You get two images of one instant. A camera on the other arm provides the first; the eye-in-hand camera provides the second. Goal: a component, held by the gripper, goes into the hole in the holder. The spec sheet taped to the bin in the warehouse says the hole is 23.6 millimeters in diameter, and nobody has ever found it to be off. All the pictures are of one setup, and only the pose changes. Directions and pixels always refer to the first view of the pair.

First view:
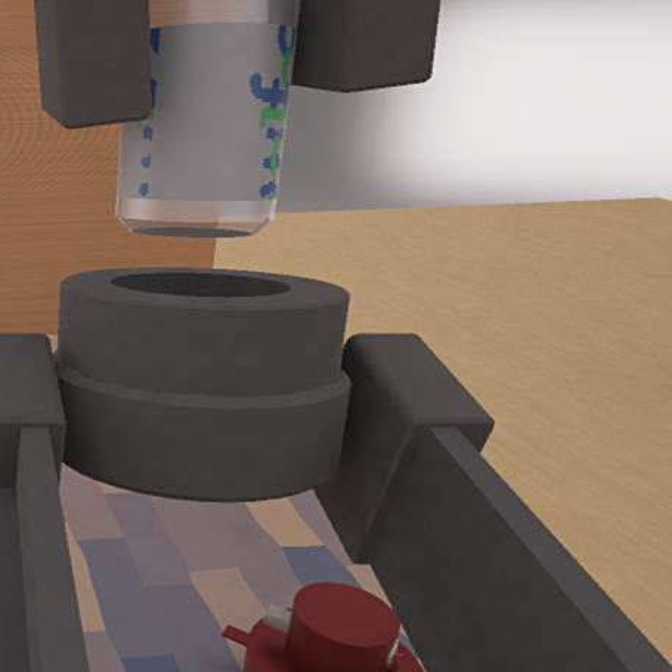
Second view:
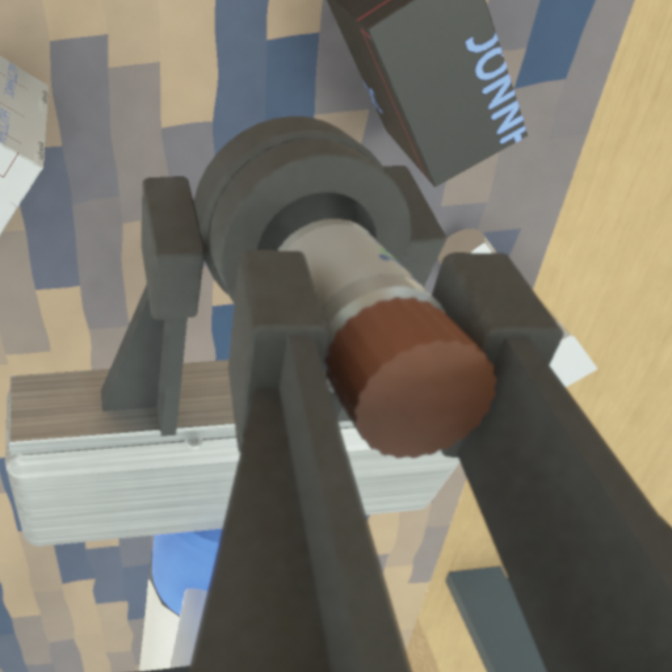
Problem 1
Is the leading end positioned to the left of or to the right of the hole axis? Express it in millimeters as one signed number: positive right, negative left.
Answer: -1.5
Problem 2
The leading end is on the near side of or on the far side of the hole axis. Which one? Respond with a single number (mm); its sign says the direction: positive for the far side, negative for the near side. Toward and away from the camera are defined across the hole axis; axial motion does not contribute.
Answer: -0.5
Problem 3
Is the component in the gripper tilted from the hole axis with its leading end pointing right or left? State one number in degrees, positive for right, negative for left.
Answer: 0
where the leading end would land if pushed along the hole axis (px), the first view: (186, 283)

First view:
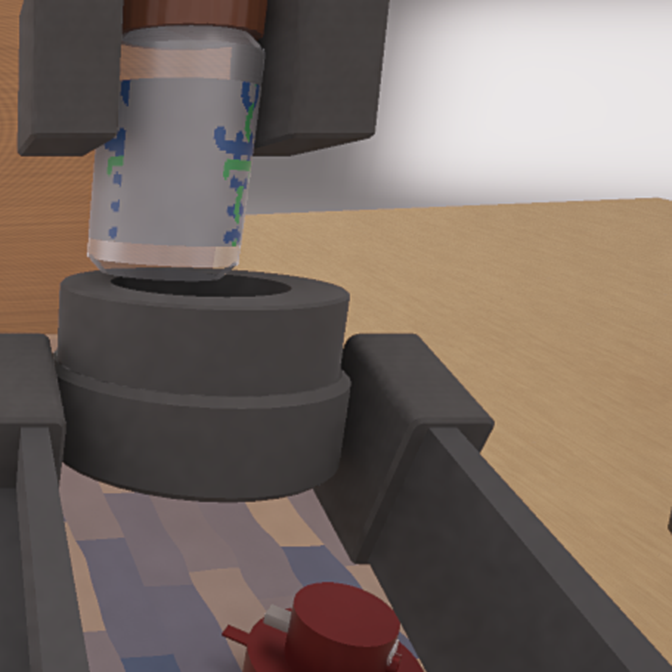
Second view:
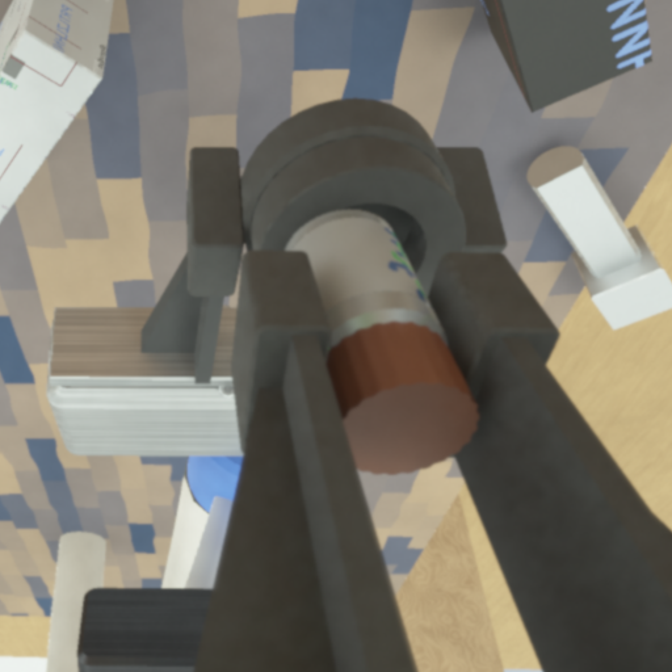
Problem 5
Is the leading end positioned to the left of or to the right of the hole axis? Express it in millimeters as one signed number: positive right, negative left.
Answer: -5.2
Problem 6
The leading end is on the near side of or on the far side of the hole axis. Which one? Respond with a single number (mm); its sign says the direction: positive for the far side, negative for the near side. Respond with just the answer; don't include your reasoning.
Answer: 0.8
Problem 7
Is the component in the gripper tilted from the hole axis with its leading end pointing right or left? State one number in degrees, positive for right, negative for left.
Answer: -2
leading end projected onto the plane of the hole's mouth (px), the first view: (159, 281)

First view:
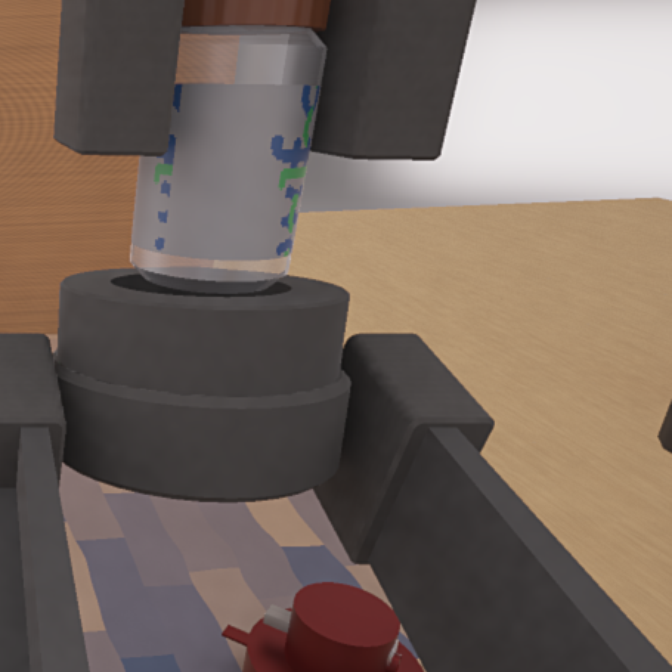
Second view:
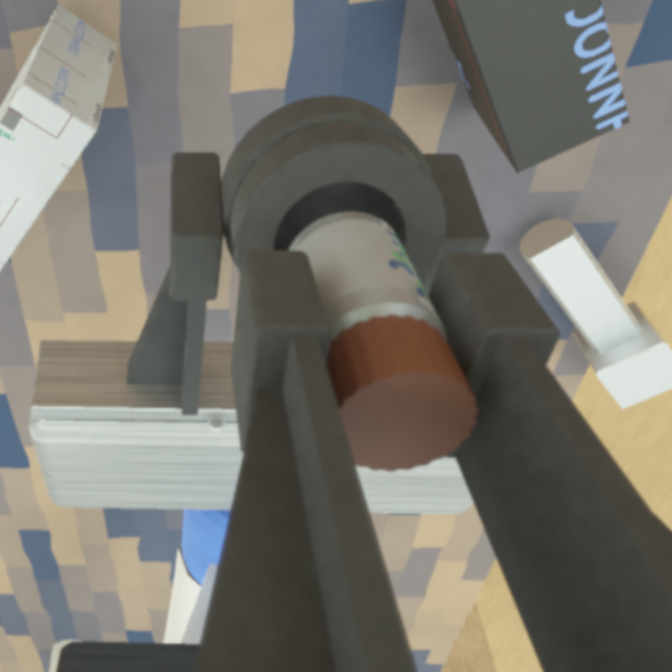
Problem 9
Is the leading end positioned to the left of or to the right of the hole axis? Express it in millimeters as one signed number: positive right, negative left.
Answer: 0.8
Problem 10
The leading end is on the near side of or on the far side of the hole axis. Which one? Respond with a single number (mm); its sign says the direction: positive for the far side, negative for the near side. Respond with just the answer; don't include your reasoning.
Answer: -1.8
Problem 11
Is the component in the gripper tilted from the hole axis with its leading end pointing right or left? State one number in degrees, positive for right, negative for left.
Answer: -2
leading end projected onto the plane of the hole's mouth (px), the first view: (204, 285)
